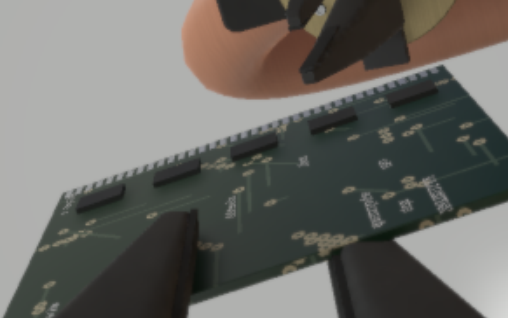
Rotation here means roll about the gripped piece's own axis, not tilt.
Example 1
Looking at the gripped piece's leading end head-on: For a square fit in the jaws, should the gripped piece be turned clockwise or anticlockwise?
anticlockwise
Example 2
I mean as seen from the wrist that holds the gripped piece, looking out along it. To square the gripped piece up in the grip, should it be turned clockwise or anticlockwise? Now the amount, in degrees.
clockwise, 18°
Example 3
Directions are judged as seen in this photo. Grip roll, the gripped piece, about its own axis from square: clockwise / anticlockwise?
anticlockwise
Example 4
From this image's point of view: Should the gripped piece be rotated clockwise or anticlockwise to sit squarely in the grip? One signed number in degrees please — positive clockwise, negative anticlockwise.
18
